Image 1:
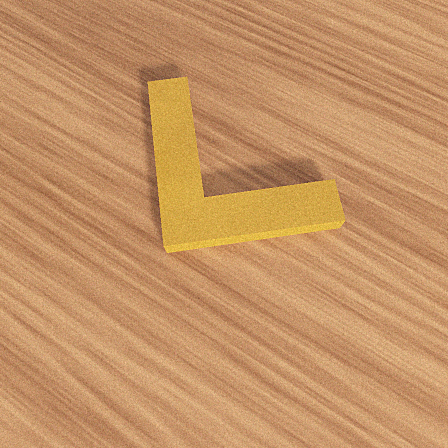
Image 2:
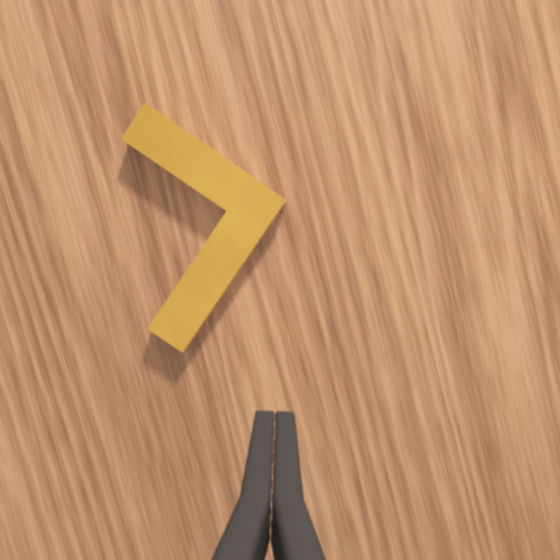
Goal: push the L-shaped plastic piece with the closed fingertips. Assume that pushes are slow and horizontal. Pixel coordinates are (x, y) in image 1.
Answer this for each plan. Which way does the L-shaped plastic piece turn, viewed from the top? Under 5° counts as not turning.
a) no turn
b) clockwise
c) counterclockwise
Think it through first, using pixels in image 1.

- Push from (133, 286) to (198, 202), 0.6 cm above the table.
Center of mass: (214, 180)
Looking along the push, its line passes 0.1 cm right of the center of mass.
That leaves almost no lever to turn it.
Answer: a
